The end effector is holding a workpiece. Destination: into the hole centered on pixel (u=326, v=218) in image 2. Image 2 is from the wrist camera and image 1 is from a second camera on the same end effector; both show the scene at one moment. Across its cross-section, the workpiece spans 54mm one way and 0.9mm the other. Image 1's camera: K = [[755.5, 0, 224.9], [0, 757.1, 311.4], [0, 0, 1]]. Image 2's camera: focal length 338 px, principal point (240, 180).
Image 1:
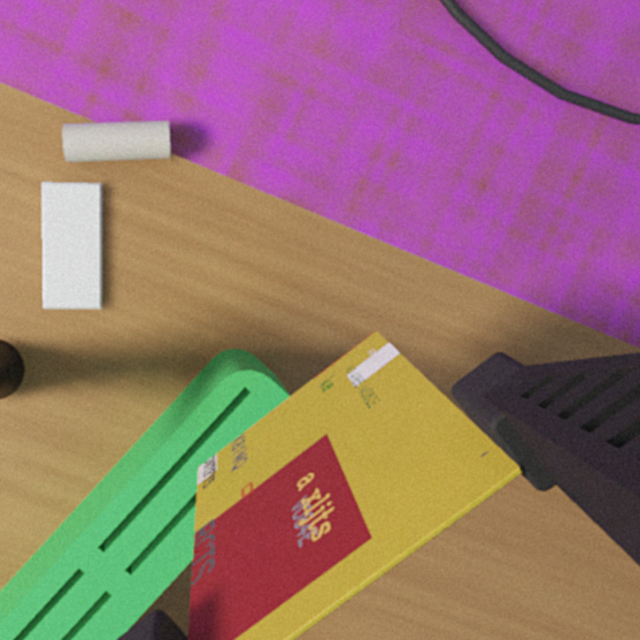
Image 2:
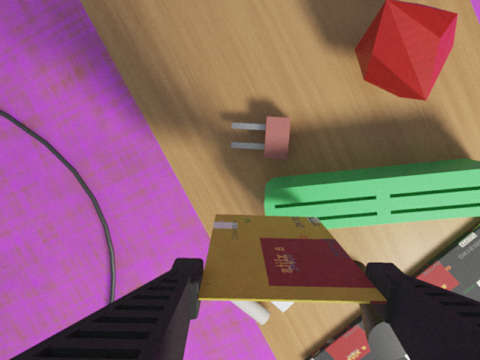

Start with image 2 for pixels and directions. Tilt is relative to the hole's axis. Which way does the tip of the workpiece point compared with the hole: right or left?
Left

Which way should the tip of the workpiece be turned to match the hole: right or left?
Right

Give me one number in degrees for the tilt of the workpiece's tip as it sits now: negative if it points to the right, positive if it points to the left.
+5°

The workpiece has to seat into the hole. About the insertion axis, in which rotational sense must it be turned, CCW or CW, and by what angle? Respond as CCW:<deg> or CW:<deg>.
CCW:8

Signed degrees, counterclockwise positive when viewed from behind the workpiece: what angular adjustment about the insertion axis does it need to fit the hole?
+8

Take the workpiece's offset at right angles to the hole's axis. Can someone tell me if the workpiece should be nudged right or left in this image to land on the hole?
It should be nudged right.

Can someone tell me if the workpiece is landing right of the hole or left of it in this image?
It's landing left of it.

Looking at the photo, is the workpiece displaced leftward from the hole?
Yes

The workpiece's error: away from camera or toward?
Toward the camera.
